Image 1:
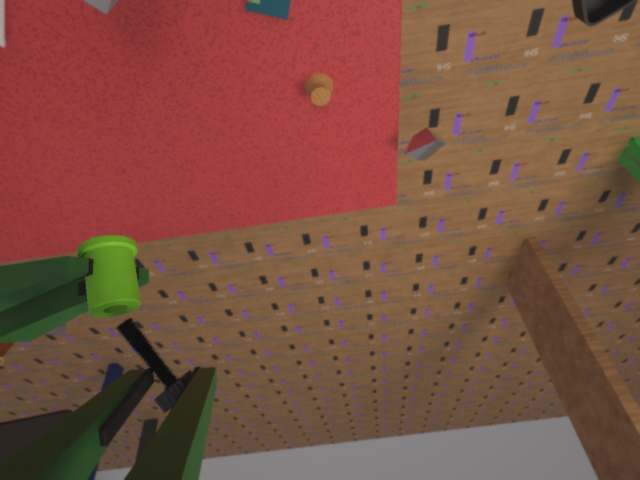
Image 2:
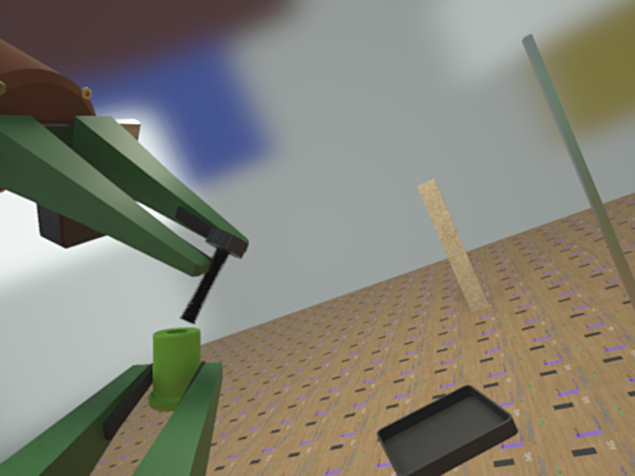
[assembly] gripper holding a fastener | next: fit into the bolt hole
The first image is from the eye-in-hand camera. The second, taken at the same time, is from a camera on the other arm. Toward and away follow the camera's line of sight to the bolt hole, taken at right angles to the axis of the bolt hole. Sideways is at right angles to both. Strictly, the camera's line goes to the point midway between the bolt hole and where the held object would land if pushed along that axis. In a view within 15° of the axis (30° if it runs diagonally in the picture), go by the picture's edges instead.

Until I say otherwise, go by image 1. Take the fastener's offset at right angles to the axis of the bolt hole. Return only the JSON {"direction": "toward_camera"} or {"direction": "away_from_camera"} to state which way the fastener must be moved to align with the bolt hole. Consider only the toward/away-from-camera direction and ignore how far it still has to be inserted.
{"direction": "toward_camera"}

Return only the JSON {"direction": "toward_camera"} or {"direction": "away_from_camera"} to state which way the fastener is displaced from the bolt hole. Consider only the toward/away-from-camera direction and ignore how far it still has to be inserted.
{"direction": "away_from_camera"}

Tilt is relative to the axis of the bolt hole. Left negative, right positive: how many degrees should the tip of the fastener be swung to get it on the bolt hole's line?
26.8°

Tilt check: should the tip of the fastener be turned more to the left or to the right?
right

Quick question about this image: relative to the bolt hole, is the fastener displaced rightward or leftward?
It's displaced rightward.

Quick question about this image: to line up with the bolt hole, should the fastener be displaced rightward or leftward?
It should be displaced leftward.

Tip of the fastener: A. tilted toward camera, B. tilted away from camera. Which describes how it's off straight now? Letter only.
A
